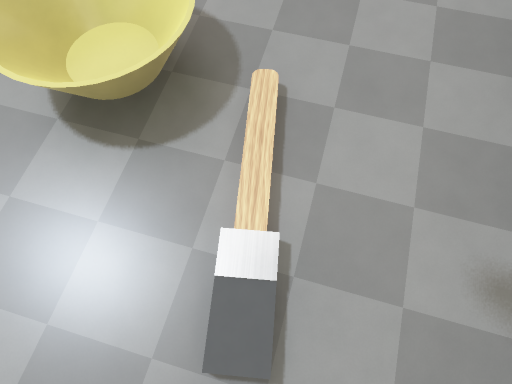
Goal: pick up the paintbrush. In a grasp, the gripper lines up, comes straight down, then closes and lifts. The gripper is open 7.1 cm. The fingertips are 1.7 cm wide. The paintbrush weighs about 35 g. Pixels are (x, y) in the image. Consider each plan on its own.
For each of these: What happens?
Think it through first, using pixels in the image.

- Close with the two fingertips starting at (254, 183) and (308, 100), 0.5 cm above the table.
Way in: a finger hits the paintbrush at (240, 174).
Answer: A finger hits the paintbrush on the way in.

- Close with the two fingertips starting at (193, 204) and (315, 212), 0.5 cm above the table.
Way in: clear.
The fingers overlap it by 0.7 cm from their tips.
Width at the pads: 1.7 cm
Once gripped, the pads press on it head-on.
Weight: about 35 g
Center of mass: (252, 218), 0.6 cm horizontally from the middle of where it's gripped
The pads can hold that.
Answer: It's held firmly, and lifts cleanly.

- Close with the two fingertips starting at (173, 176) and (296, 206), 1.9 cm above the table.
Way in: clear.
Between the pads: nothing. They close 0.7 cm short of it.
Answer: The fingers miss it, and close on air.

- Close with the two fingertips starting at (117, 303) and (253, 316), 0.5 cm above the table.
Way in: a finger hits the paintbrush at (255, 298).
Answer: A finger hits the paintbrush on the way in.

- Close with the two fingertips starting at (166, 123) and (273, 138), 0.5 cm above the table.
Way in: a finger hits the bowl at (141, 64).
Answer: A finger hits the bowl on the way in.

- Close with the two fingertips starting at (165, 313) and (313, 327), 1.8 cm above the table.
Way in: clear.
Between the pads: nothing. They close 0.6 cm short of it.
Answer: The fingers miss it, and close on air.
